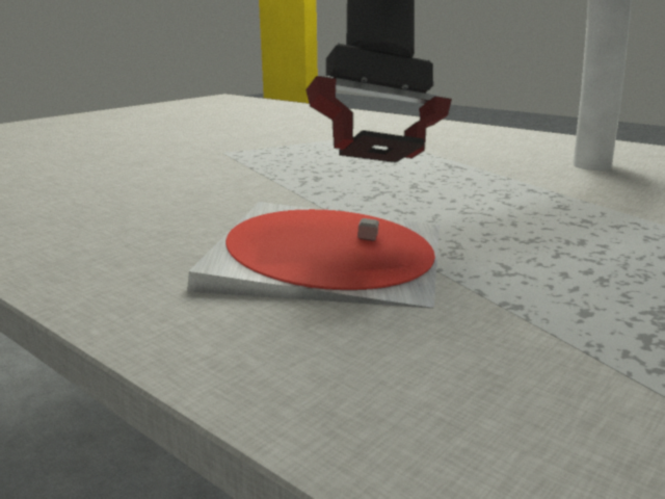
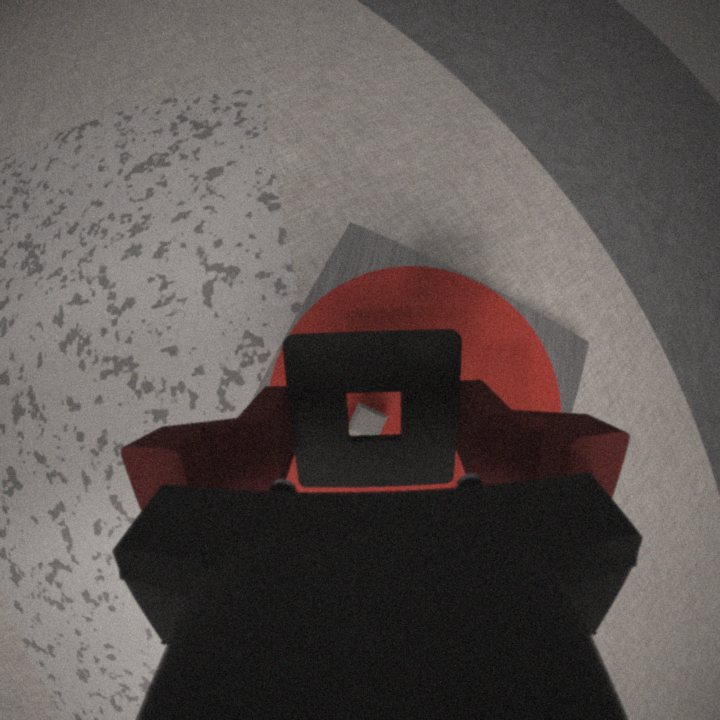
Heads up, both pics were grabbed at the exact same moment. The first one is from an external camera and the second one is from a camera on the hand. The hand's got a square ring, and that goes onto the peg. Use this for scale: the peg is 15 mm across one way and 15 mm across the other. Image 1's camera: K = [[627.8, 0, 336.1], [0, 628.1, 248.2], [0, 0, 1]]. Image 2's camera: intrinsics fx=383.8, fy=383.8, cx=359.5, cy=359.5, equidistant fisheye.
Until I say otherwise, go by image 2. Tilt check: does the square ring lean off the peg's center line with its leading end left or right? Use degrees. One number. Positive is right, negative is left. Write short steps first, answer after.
Leading end at (374, 411)
10 mm back along its center line: (374, 426)
If it were straight, that would be at (378, 407)
The difference has a component of 3.1 px left
At about 3.53 px/mm, that's 3.1 / 3.53 = 0.9 mm
Its back end leans asin(0.9 / 10) = 5° that way, so its leading end points right
Answer: 5
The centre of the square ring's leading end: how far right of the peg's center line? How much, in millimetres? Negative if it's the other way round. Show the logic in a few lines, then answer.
Leading end at (374, 411), peg at (367, 423)
Gap along the axis ≈ 56.8 mm
Pushed straight on, it lands at (360, 425)
Its miss has a component of 7.3 px left
Scale that way ≈ 2.2 px/mm
Offset = 7.3 / 2.2 = 3.3 mm
Answer: -3.3
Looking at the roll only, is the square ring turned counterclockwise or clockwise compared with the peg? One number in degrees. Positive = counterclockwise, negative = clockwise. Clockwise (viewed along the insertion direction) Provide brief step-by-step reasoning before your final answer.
Across its leading end, its midline runs from (292, 413) to (455, 408)
Matched to the peg, that would run from (298, 377) to (444, 442)
So it's rolled about 28° counterclockwise
Answer: 28
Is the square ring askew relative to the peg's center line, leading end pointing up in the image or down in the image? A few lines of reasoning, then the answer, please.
Leading end at (374, 411)
10 mm back along its center line: (374, 426)
If it were straight, that would be at (378, 407)
The difference has a component of 18.2 px down in the image
At about 3.53 px/mm, that's 18.2 / 3.53 = 5.2 mm
Its back end leans asin(5.2 / 10) = 31° that way, so its leading end points up in the image
Answer: up
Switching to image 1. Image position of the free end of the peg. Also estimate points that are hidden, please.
(369, 221)
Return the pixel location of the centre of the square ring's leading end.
(380, 150)
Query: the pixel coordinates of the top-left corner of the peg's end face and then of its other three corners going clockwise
(363, 218), (376, 219), (375, 224), (361, 222)
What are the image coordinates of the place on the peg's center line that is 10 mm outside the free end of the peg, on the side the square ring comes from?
(370, 209)
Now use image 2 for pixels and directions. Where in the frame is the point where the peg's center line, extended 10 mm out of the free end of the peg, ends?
(369, 421)
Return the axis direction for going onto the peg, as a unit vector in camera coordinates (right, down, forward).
[-0.08, 0.24, 0.97]
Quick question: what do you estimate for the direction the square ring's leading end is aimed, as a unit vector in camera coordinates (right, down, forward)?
[0.02, -0.29, 0.96]
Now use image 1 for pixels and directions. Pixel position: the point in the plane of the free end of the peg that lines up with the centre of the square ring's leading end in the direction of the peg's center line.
(372, 220)
